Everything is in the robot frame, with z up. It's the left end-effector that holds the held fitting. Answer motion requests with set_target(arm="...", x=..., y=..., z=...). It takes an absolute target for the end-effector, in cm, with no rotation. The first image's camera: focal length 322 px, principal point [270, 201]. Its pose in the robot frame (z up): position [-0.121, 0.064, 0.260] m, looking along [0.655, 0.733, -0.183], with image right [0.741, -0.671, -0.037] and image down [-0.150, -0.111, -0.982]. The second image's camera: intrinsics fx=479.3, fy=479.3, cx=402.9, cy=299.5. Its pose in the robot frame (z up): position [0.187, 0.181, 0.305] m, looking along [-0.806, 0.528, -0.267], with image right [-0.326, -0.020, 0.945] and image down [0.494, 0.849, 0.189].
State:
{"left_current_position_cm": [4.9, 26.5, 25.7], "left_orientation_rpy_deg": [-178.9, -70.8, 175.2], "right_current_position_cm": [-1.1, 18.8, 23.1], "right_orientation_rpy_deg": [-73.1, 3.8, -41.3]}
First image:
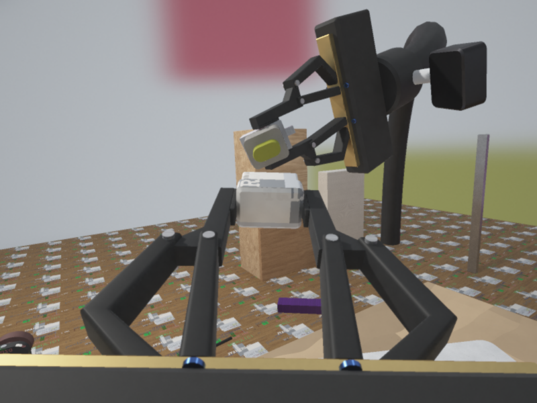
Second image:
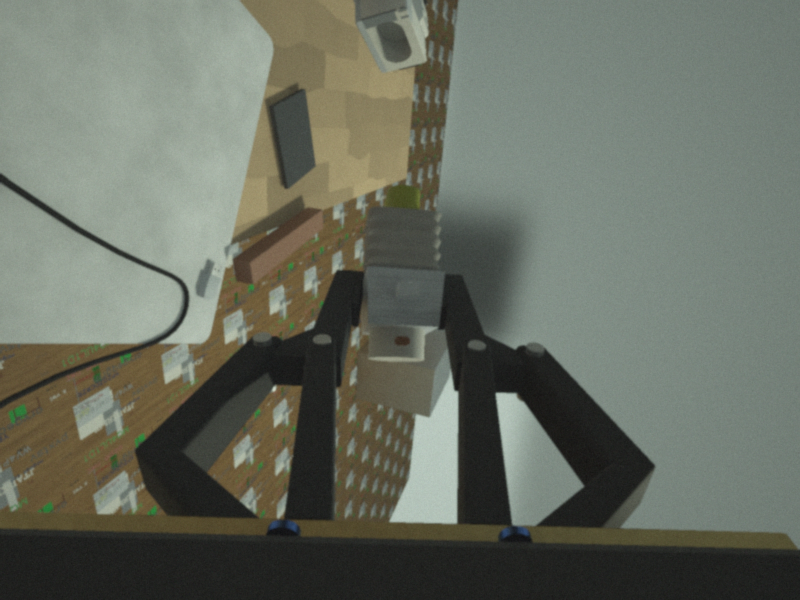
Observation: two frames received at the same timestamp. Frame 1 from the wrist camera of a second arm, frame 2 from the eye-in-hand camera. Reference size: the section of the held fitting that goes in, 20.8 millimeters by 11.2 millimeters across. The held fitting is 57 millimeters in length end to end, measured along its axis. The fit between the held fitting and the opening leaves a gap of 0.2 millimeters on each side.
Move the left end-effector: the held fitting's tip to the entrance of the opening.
set_target(arm="left", x=1.0, y=22.0, z=23.9)
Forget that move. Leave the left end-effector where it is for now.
set_target(arm="left", x=4.9, y=26.5, z=25.7)
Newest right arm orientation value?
[-73.1, 3.8, -41.3]
